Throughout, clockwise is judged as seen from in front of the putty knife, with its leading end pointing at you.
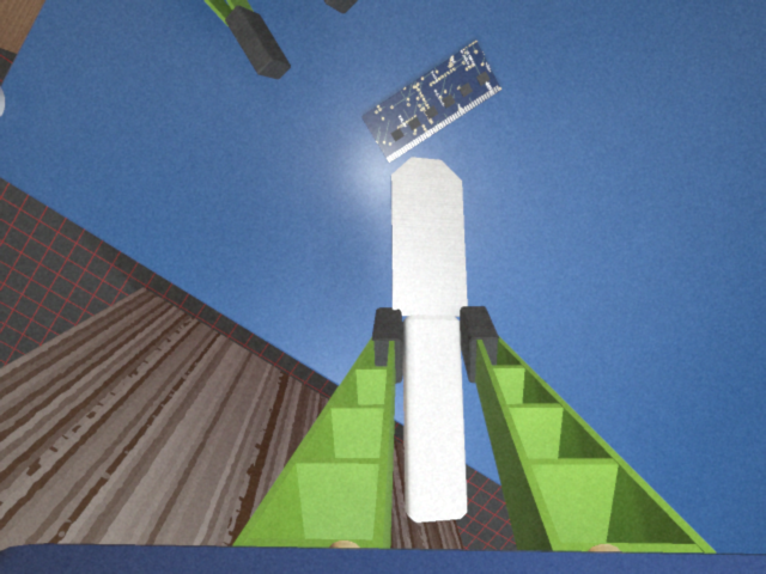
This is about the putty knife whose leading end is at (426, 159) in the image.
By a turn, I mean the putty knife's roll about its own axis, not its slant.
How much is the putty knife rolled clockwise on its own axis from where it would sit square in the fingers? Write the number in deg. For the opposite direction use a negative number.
-16.8

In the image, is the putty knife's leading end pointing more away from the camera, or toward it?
away
